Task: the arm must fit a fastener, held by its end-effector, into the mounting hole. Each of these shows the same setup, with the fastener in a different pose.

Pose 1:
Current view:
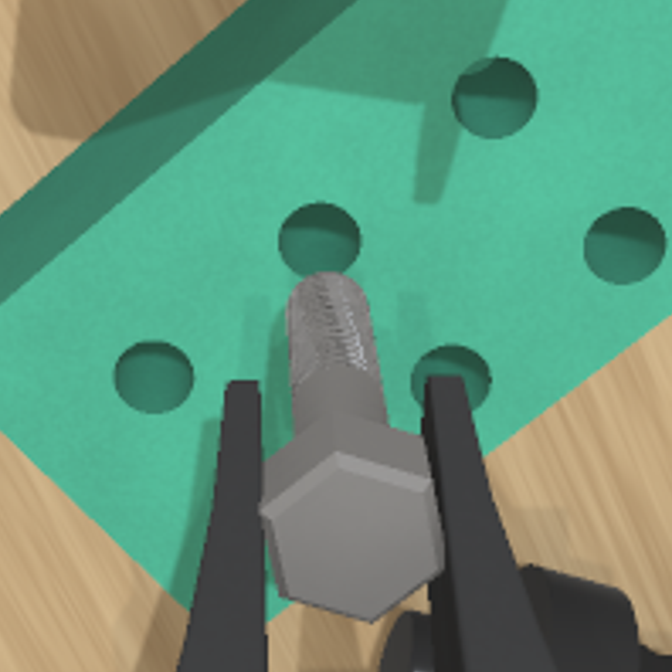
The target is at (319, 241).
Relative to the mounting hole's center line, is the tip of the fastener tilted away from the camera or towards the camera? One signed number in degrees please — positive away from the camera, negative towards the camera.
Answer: 0
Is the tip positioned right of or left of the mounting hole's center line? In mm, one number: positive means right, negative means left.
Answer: 0.0
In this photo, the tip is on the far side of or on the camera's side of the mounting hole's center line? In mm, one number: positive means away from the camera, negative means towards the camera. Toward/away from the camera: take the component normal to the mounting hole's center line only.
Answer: 0.0
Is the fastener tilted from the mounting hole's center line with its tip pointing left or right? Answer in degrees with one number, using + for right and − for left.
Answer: 0
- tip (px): (327, 308)

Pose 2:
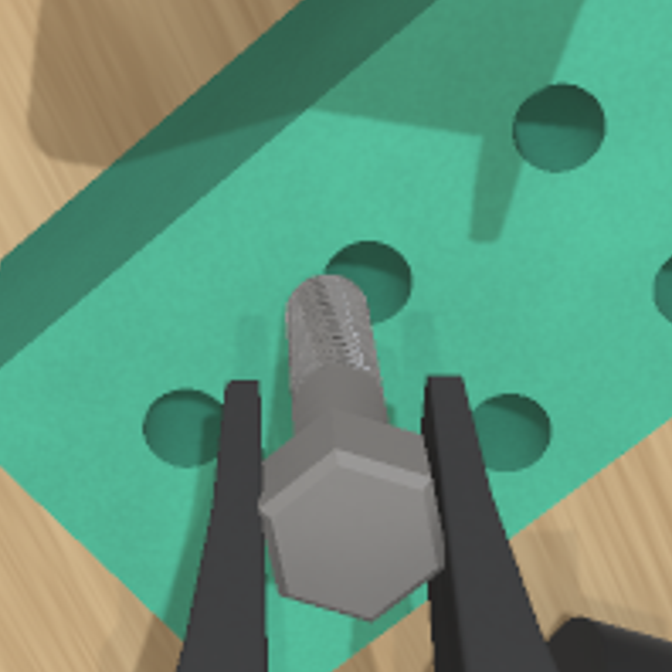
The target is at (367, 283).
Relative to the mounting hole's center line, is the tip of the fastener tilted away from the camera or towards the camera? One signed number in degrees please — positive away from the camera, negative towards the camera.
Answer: 1
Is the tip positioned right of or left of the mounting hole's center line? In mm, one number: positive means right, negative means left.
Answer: -4.2
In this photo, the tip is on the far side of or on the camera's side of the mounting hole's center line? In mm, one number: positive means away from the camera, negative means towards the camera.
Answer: 0.9
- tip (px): (327, 311)

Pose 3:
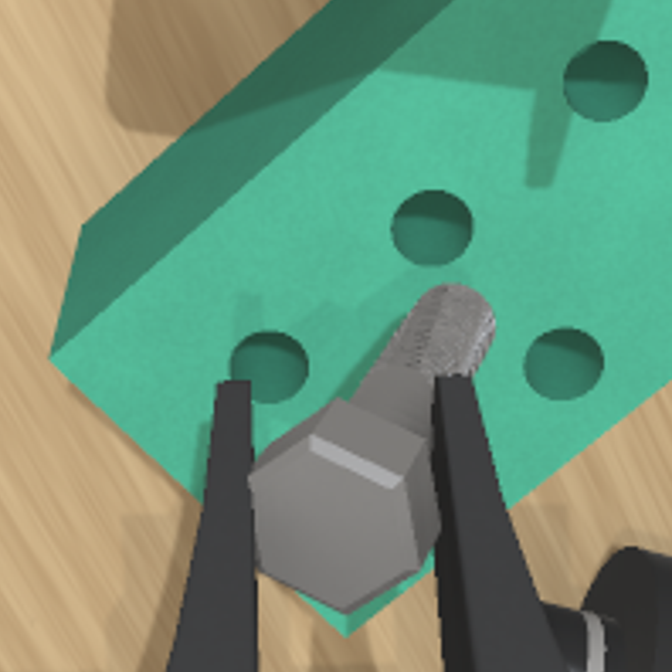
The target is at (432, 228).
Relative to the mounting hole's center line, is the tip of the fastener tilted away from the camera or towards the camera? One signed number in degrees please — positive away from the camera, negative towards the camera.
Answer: 8
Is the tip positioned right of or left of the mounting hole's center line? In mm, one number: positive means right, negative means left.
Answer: -0.4
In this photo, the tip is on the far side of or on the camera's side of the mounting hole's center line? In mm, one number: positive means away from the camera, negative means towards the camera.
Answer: 1.3
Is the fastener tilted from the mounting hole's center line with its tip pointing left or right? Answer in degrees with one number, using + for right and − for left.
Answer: 18
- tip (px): (455, 320)

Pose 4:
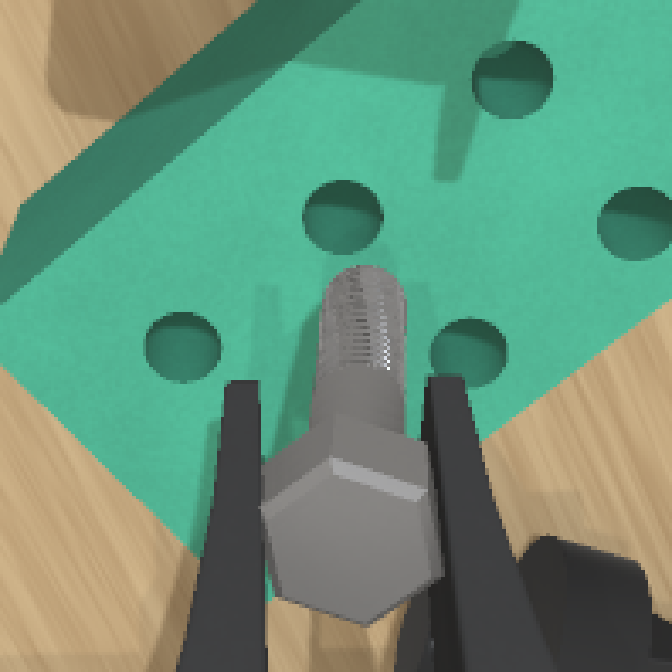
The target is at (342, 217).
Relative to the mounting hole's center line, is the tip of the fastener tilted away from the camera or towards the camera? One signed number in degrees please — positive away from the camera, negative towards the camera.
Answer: -1
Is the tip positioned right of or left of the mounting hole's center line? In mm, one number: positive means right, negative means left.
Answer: 1.3
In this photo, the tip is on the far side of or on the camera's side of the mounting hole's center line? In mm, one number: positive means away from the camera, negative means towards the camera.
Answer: -0.8
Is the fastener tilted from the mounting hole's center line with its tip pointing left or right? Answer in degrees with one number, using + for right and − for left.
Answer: 4
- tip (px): (364, 301)

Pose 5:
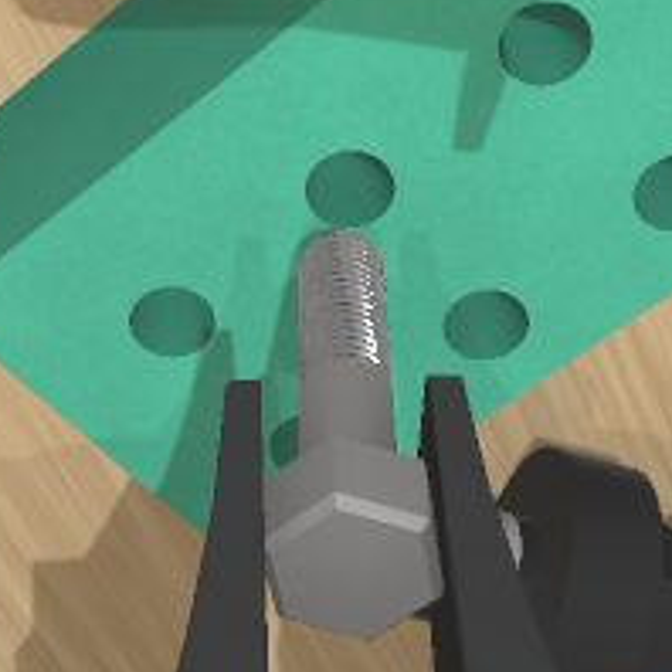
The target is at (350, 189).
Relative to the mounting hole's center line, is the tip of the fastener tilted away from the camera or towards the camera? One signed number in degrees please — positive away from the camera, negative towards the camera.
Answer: 2
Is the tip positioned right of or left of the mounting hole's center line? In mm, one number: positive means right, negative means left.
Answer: -1.6
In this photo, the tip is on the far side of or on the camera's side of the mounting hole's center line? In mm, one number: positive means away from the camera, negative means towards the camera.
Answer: 3.3
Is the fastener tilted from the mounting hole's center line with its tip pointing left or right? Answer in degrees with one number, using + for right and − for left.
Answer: 2
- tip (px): (341, 265)

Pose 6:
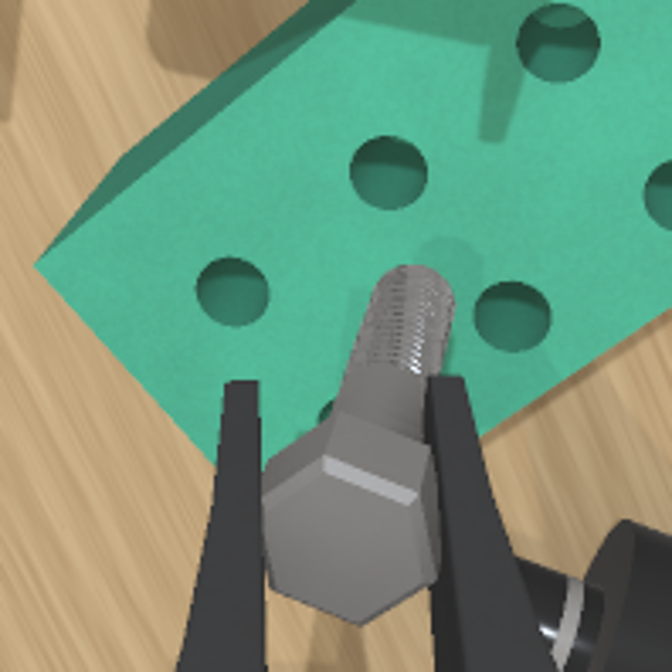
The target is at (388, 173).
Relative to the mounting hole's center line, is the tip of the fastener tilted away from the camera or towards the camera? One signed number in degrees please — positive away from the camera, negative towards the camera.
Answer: -3
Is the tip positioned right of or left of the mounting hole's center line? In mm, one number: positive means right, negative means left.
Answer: 6.0
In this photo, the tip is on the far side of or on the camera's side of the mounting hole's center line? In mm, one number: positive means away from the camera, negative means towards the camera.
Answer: 1.0
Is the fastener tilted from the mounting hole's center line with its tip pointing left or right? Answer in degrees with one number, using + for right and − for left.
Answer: 1
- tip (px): (414, 300)

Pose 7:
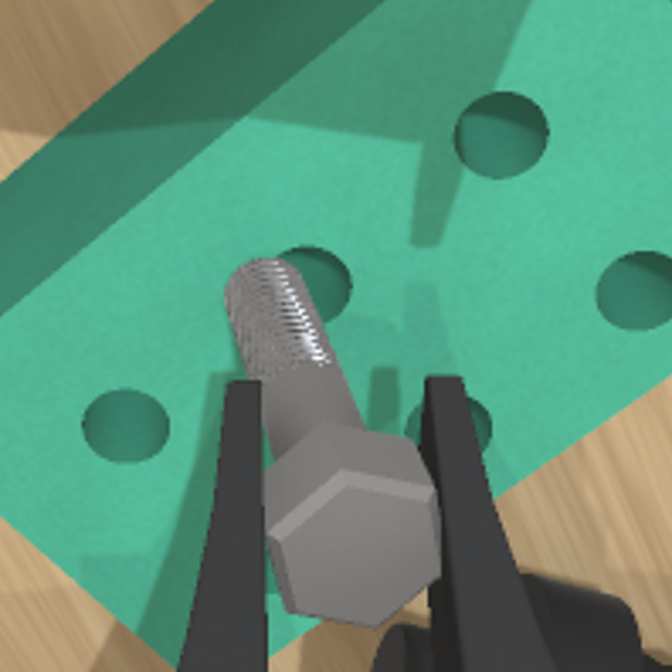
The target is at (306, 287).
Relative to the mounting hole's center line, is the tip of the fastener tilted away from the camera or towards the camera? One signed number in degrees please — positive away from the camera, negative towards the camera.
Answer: 1
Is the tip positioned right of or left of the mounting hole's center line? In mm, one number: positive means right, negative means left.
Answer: -4.0
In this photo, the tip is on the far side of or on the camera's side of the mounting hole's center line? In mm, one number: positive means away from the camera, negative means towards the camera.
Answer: -0.3
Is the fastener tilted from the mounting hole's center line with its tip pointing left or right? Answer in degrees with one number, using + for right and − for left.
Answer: -9
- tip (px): (264, 293)

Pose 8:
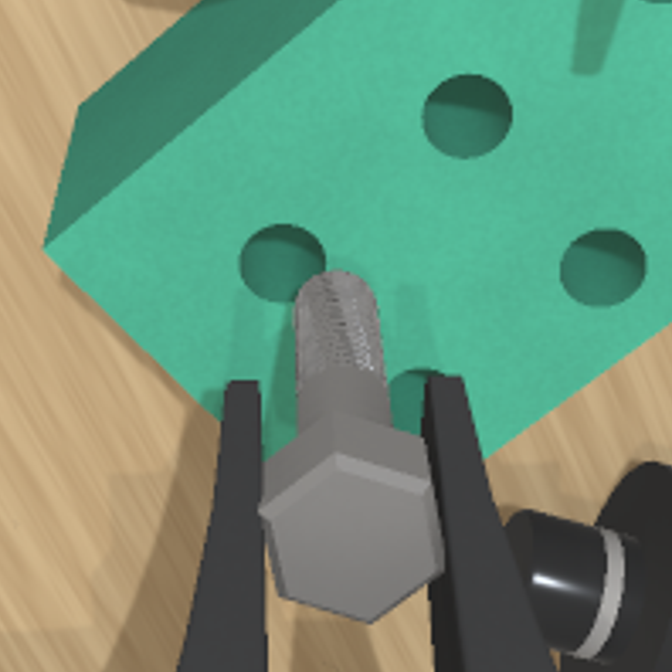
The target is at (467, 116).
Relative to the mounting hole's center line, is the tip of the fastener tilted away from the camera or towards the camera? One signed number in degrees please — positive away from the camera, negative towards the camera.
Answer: 3
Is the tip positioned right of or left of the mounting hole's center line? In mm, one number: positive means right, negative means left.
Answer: -16.0
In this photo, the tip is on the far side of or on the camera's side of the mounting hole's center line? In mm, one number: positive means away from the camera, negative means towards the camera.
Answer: 12.5
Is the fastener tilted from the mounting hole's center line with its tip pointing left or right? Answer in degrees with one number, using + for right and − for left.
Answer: 1
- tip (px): (335, 306)
